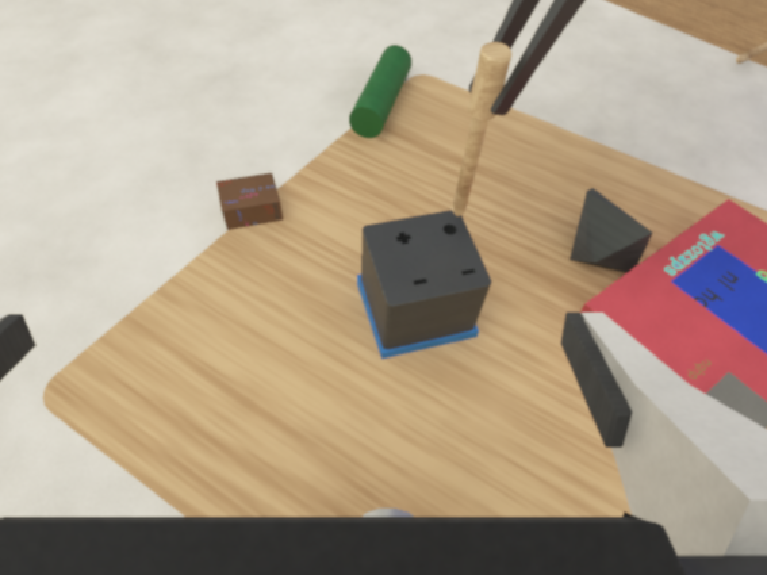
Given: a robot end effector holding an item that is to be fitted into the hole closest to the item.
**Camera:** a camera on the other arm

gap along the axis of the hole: 14 mm
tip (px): (457,215)
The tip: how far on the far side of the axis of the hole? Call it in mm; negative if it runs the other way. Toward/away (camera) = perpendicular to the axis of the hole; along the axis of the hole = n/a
-4
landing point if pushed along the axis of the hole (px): (452,237)
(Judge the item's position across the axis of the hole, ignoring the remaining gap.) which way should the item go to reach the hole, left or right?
left
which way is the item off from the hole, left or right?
right
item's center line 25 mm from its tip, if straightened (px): (468,170)
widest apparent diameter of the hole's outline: 14 px
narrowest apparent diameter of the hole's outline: 10 px
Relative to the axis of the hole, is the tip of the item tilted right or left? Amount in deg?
0°
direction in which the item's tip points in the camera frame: [-0.07, 0.52, 0.85]
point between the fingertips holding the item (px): (485,103)
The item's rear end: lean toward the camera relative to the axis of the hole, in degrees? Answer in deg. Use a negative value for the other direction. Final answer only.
0
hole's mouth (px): (449,229)
